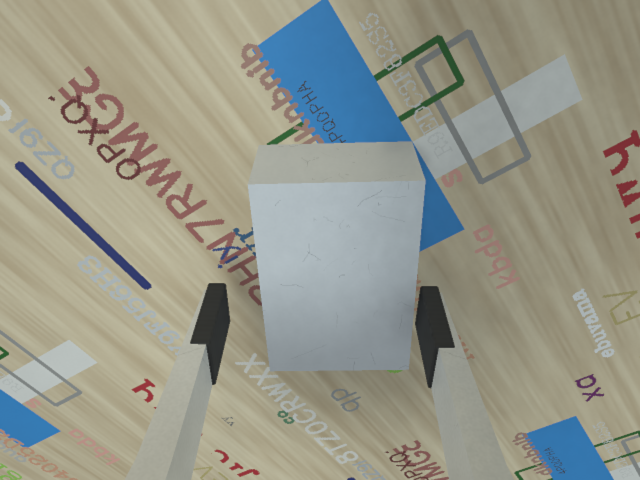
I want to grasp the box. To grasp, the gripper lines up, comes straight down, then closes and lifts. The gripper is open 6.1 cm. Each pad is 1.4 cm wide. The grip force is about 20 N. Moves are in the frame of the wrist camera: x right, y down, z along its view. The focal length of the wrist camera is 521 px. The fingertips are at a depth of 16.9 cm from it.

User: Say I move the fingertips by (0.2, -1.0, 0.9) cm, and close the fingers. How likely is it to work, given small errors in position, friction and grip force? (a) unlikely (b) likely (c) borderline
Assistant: b
